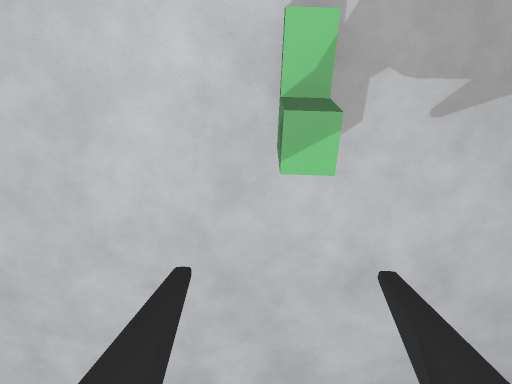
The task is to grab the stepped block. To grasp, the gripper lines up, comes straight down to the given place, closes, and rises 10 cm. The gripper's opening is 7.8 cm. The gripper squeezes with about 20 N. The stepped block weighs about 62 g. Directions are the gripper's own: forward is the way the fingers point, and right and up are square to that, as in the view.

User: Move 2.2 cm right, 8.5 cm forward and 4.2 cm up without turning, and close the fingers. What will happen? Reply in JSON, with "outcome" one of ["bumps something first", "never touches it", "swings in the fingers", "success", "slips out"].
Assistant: {"outcome": "success"}

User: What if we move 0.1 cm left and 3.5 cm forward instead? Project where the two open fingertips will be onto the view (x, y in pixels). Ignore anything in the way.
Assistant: (203, 226) and (354, 229)

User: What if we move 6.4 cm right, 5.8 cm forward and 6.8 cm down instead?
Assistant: (312, 298) and (430, 300)

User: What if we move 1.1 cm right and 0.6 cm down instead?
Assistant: (217, 283) and (401, 287)

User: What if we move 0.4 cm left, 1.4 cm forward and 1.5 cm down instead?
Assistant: (192, 277) and (356, 281)

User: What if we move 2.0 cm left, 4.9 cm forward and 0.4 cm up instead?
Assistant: (171, 207) and (313, 209)

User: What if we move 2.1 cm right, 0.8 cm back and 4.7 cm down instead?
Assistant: (242, 366) and (413, 370)

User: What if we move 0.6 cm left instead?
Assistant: (176, 270) and (362, 274)

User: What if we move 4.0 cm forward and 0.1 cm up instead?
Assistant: (206, 220) and (354, 223)
